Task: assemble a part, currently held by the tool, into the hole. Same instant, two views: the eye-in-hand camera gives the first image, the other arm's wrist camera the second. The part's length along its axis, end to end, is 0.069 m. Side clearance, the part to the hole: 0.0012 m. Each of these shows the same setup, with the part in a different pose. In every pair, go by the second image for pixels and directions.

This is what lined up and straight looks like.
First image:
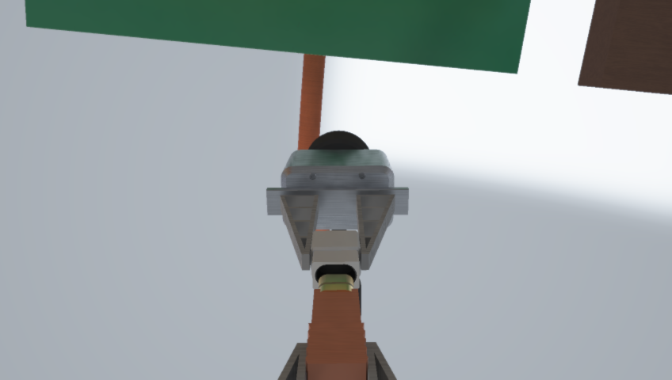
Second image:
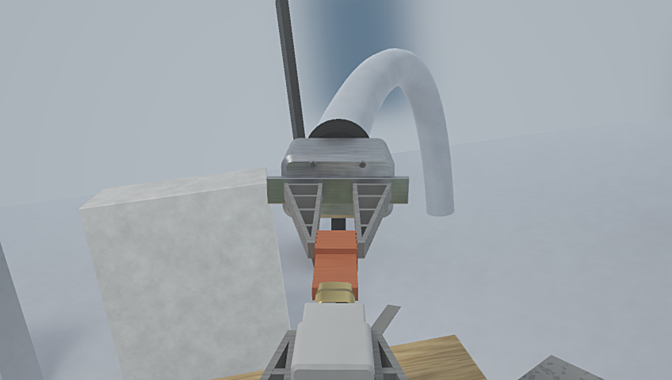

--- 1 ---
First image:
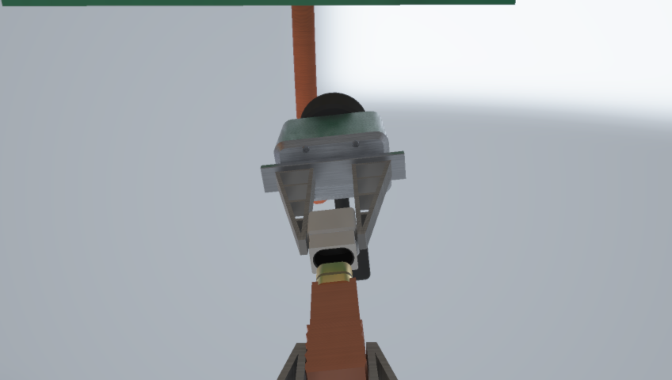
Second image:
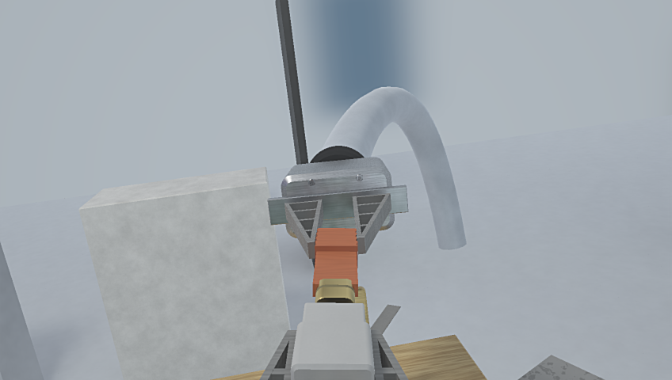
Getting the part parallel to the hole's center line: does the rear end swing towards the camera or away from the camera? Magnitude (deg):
0.0 degrees
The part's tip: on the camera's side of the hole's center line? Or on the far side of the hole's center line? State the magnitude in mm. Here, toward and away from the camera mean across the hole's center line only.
0 mm
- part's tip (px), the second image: (335, 306)
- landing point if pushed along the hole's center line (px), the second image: (334, 320)
